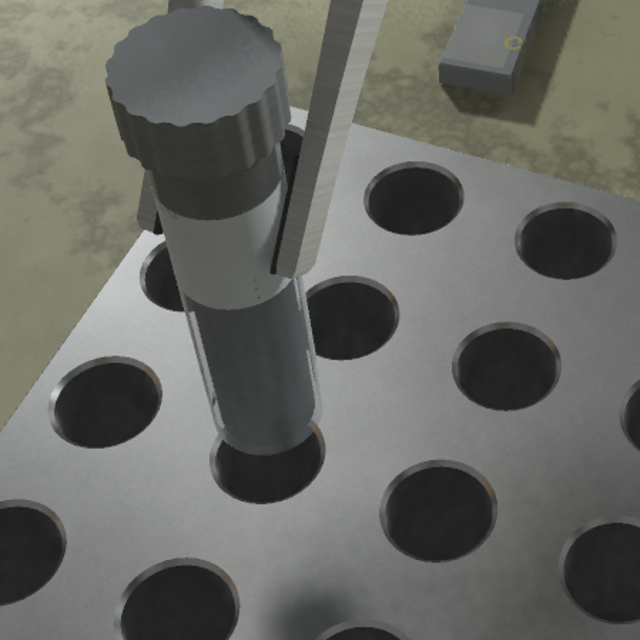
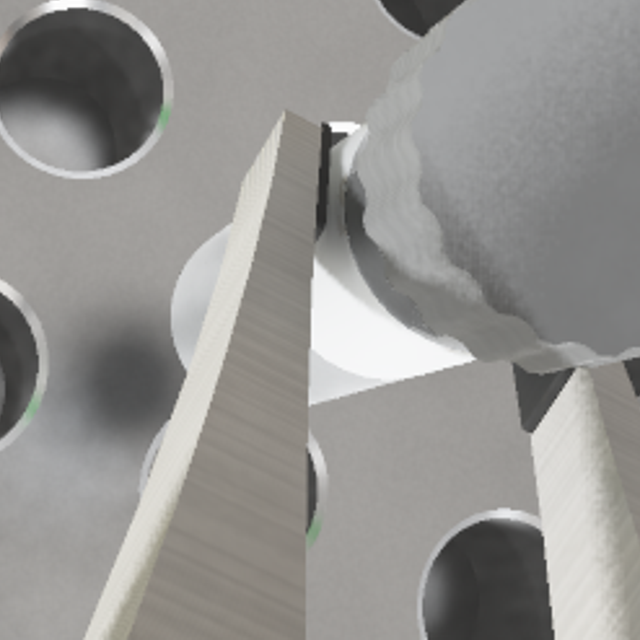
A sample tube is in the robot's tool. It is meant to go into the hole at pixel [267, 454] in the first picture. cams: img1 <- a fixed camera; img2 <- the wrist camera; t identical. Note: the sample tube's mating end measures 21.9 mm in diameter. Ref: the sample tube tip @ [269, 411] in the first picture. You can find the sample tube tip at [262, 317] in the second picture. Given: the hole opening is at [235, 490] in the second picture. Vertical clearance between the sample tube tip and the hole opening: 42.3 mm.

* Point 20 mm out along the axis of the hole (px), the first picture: [256, 403]
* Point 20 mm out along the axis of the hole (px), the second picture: [271, 485]
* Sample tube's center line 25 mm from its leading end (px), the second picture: [322, 288]
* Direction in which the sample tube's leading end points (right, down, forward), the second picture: [-0.32, 0.28, 0.91]
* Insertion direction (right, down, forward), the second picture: [-0.32, 0.28, 0.91]
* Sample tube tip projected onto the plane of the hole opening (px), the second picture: [187, 354]
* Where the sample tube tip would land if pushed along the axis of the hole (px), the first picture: [293, 522]
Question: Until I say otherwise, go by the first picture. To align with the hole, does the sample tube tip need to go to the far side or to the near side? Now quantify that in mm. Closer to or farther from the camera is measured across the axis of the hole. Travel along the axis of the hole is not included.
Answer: 19 mm to the far side
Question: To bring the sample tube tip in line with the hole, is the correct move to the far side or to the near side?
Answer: Far side
